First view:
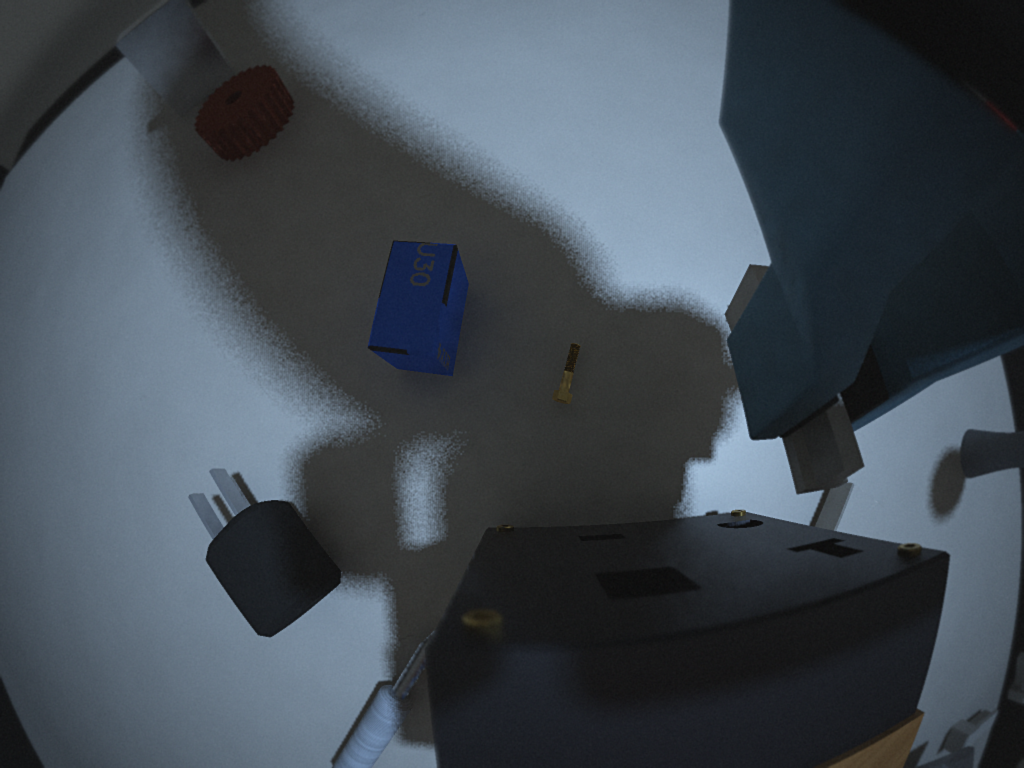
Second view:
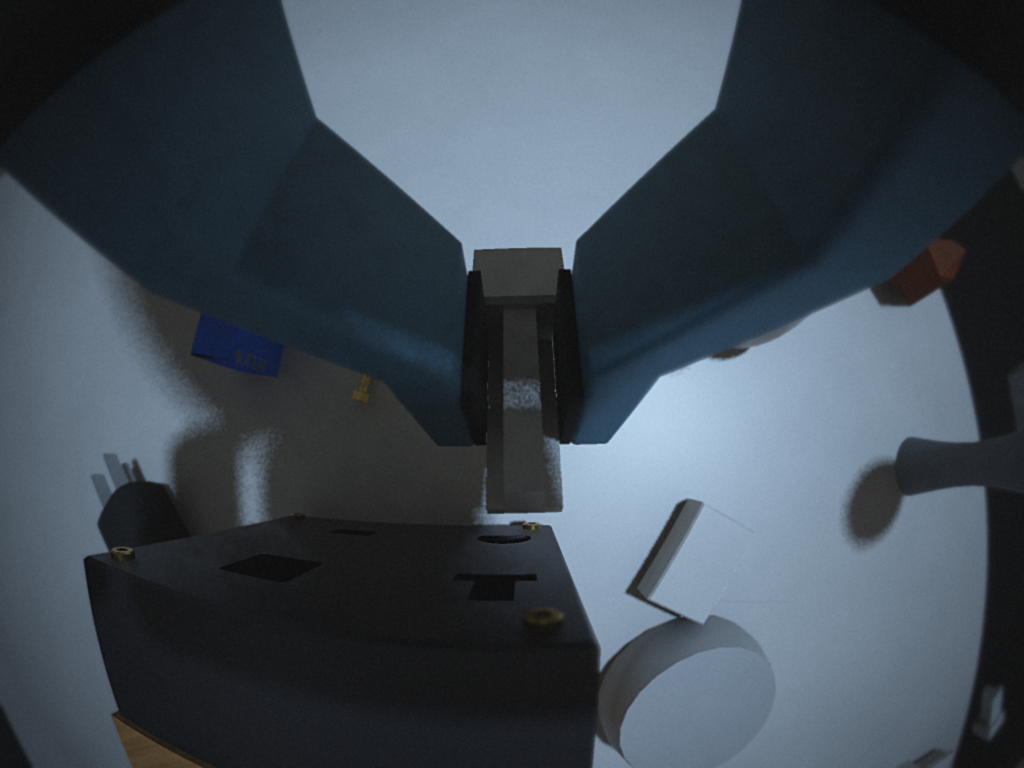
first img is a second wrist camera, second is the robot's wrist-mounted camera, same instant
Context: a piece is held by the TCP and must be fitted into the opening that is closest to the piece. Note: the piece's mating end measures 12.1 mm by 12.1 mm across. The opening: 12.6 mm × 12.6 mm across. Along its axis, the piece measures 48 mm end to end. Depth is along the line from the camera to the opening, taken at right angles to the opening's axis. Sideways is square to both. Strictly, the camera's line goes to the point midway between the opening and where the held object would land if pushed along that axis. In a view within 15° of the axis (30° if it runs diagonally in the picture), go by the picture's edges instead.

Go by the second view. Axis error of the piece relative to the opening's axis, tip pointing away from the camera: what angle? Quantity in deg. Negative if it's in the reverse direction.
-22.3
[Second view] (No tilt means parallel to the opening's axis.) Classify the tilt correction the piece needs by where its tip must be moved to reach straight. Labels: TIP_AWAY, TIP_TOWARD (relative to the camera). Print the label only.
TIP_AWAY
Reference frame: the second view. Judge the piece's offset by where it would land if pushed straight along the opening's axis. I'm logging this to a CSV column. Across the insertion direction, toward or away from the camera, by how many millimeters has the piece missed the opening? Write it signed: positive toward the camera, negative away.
-3.9
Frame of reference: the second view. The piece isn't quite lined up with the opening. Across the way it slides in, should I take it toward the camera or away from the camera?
toward
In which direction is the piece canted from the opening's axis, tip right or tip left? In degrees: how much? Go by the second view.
left, 0.2°
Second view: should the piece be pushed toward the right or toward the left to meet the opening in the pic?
toward the left
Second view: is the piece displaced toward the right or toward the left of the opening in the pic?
toward the right
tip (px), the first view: (836, 480)
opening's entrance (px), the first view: (830, 548)
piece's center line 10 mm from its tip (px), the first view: (822, 432)
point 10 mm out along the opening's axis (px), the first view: (832, 493)
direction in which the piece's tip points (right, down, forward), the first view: [0.01, 0.86, -0.52]
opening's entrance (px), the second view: (493, 586)
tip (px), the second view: (524, 503)
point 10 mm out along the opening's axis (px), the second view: (492, 519)
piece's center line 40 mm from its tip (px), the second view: (519, 302)
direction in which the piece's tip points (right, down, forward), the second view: [0.01, 0.86, -0.52]
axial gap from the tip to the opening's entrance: 11.7 mm
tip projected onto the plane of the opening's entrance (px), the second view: (525, 578)
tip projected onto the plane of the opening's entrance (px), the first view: (834, 541)
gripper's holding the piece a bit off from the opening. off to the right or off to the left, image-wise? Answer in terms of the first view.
to the right
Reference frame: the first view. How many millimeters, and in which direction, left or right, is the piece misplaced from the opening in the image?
0.6 mm, right
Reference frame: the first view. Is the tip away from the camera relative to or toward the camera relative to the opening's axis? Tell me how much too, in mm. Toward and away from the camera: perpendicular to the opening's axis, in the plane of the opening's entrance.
away, 6.1 mm
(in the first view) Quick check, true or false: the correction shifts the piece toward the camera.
True
